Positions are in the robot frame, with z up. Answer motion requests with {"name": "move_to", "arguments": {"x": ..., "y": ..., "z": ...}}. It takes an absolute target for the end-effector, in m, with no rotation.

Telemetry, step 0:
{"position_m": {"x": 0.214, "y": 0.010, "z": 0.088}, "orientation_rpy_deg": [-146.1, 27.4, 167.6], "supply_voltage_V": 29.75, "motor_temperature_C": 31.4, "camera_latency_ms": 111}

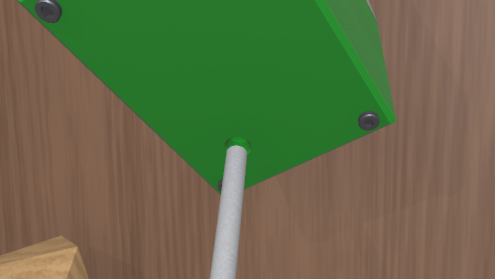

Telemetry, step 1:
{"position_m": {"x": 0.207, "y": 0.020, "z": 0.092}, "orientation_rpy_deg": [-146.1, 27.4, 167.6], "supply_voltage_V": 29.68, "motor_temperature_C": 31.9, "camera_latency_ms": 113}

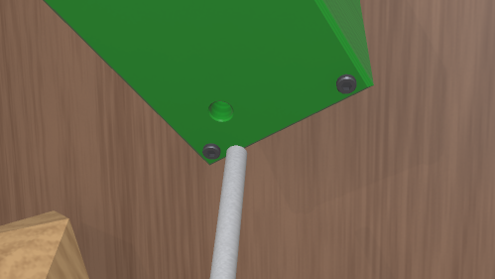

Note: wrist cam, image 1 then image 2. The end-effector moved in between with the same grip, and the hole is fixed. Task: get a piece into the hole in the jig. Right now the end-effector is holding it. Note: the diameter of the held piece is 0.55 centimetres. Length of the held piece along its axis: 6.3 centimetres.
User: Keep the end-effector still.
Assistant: {"name": "move_to", "arguments": {"x": 0.207, "y": 0.020, "z": 0.092}}
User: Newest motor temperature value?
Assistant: 31.9 C
